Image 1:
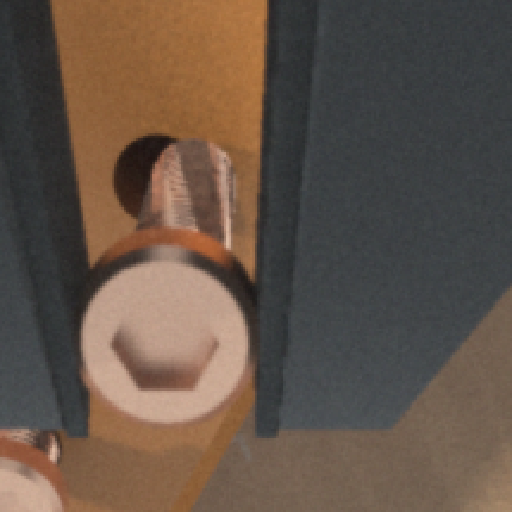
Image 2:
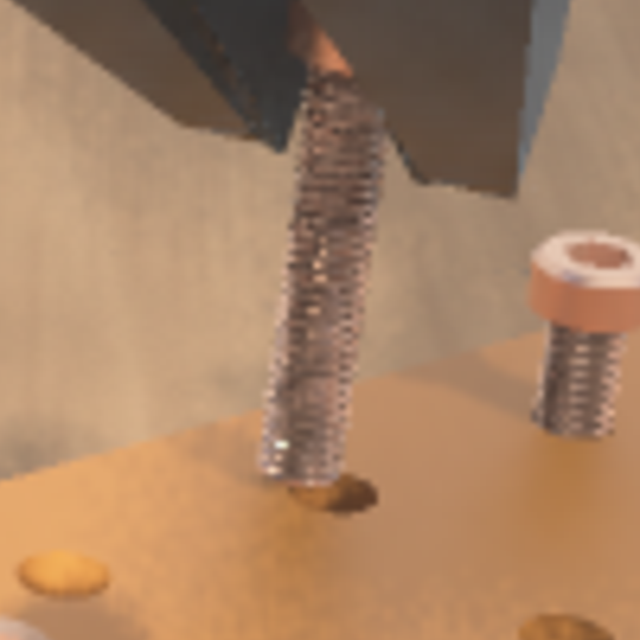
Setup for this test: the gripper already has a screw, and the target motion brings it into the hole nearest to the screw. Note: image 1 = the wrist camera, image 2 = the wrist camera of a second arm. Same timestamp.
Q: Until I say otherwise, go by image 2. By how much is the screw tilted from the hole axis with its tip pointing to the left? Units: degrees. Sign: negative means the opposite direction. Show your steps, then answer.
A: Tip at (299, 469)
20 mm back along its center line: (335, 201)
If it were straight, that would be at (328, 200)
The difference has a component of 7.5 px to the right
At about 15.08 px/mm, that's 7.5 / 15.08 = 0.5 mm
Its tail end leans asin(0.5 / 20) = 1° that way, so its tip points to the left
Final answer: +1

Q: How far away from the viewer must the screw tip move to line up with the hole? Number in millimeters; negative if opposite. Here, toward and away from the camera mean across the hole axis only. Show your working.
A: Image 2: tip at (299, 469), hole at (333, 492)
Image 1: tip at (193, 180), hole at (157, 180)
Let g be the gap along the axis, d the offset away from image 2's camera, and s the offset to the right in image 2
s ≈ -2.6 mm
In image 2 it looks 1.3 mm out along the axis: 0.89 g + 0.45 d = 1.3
In image 1 it looks -0.5 mm out along the axis: 0.22 g + 0.84 d + 0.49 s = -0.5
Solving: g = 1.1 mm, d = 0.6 mm
Final answer: -0.6
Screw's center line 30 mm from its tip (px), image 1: (169, 315)
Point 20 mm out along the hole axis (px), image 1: (143, 257)
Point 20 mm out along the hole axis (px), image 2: (364, 224)
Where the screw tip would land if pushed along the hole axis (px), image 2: (297, 485)
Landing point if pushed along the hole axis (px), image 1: (194, 176)

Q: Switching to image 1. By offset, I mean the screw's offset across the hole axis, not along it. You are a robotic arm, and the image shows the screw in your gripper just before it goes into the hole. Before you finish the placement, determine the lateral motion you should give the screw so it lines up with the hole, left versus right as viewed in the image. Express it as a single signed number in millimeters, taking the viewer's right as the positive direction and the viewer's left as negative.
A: -2.6 mm

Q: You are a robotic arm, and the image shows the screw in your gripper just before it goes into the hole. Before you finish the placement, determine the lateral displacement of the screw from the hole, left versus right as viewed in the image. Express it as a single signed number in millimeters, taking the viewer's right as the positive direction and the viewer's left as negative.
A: +2.6 mm
